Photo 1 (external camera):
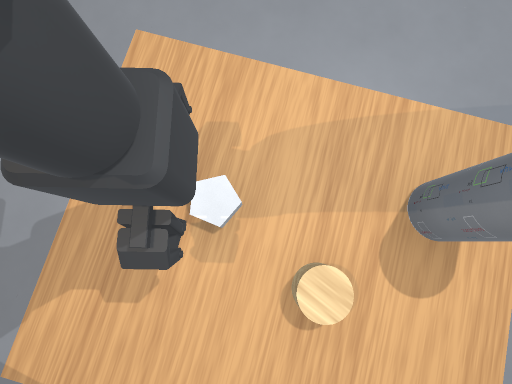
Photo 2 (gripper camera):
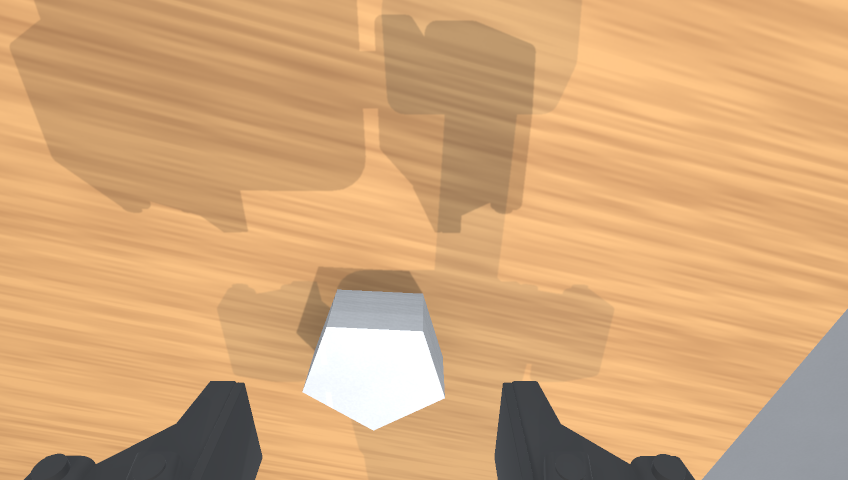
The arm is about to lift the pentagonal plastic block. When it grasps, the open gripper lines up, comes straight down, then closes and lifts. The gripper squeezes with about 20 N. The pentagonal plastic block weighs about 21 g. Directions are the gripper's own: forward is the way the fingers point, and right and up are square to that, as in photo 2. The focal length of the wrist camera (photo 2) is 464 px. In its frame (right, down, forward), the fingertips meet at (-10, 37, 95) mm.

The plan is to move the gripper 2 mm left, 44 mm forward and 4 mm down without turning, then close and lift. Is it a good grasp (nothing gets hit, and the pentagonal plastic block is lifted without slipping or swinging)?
Yes.
